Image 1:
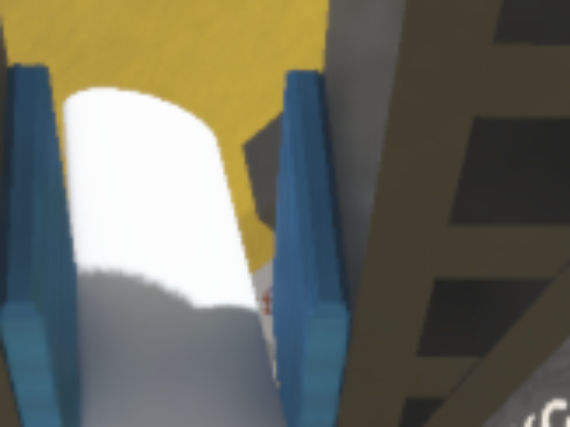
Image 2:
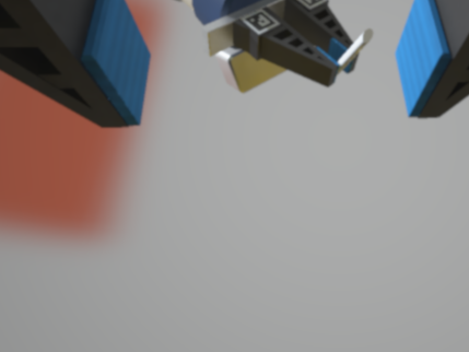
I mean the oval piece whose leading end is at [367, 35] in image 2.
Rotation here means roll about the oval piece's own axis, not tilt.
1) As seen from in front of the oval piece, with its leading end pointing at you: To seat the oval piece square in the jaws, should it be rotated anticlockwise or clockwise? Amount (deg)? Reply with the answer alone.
clockwise, 18.4 deg
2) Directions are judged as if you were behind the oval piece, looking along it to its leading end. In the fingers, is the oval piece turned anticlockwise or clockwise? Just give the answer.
clockwise
